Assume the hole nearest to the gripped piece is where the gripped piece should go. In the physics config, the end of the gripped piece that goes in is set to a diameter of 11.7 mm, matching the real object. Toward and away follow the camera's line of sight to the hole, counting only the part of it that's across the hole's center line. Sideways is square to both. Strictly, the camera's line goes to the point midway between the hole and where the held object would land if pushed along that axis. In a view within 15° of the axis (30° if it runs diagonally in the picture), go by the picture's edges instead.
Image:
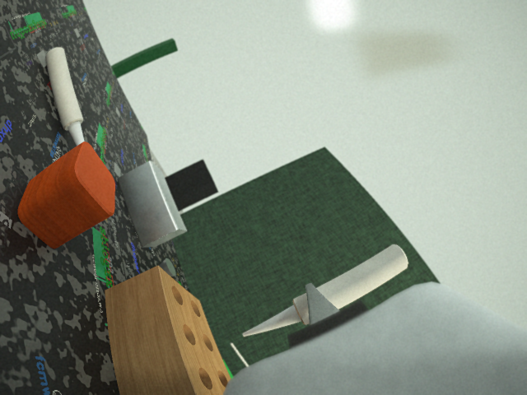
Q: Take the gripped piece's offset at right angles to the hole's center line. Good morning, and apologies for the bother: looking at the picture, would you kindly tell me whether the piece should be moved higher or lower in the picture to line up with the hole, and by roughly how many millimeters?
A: Higher, by 5 mm

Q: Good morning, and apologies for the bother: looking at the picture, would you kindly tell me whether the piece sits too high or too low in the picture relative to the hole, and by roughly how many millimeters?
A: Too low, by 5 mm

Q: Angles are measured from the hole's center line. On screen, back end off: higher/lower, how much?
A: Lower, 5°

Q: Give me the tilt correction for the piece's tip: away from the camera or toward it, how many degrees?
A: Toward the camera, 10°
